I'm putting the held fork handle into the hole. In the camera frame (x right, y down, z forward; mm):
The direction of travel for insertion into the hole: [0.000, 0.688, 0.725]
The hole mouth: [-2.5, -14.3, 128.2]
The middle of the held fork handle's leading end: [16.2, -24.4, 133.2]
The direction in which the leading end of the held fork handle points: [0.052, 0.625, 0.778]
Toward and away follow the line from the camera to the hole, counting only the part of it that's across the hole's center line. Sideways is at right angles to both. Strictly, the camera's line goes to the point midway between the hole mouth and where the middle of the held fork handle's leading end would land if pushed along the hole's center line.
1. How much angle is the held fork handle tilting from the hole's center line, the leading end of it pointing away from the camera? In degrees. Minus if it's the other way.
4.9
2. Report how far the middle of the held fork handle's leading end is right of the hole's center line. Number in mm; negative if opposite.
18
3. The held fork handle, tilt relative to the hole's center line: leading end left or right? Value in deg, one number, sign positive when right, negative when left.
2.7
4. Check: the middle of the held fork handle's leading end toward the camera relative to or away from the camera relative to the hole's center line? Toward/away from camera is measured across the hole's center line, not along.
away
